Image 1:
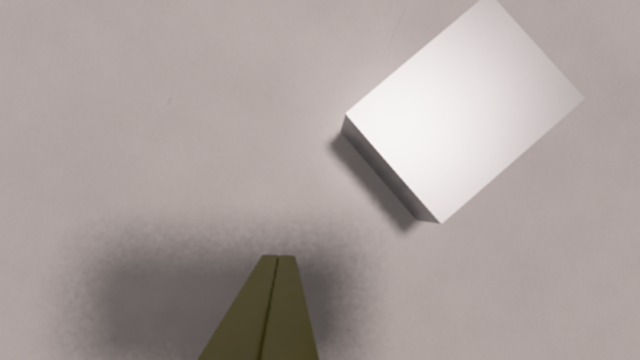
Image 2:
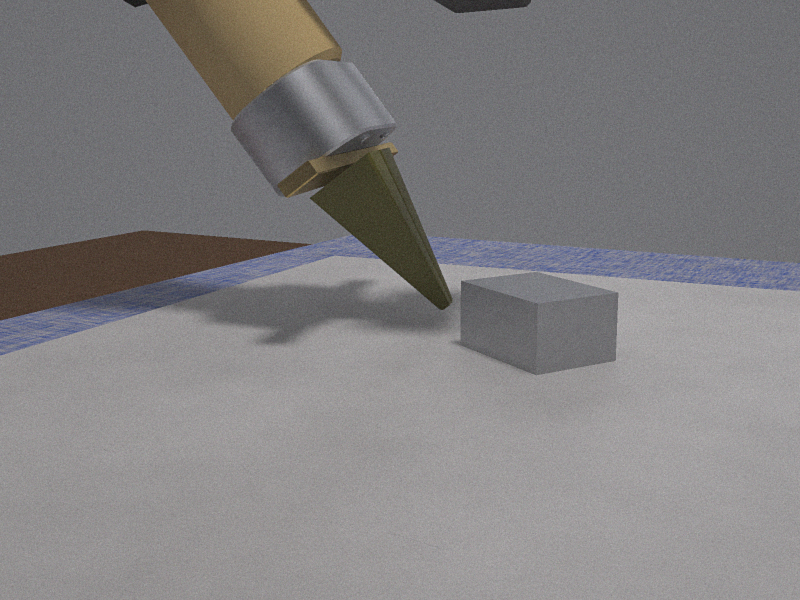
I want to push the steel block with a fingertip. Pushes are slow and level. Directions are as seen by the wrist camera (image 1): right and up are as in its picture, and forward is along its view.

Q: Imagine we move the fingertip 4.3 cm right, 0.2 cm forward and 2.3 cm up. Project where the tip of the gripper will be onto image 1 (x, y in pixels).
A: (433, 175)

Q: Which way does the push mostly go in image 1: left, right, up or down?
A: right

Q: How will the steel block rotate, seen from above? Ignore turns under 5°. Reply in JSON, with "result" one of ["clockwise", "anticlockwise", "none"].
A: {"result": "anticlockwise"}
